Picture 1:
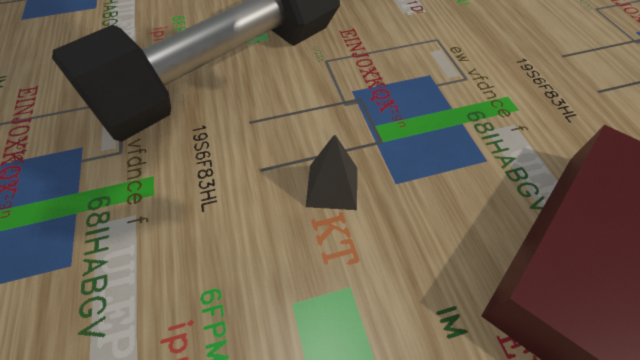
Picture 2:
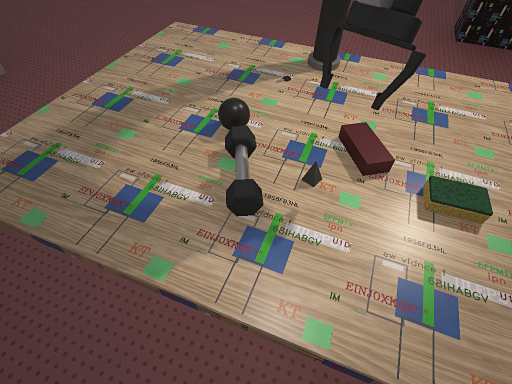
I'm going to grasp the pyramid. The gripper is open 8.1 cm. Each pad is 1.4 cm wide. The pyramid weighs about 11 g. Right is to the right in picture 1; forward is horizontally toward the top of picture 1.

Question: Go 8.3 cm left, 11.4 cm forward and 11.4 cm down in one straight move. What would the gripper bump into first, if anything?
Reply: The dumbbell
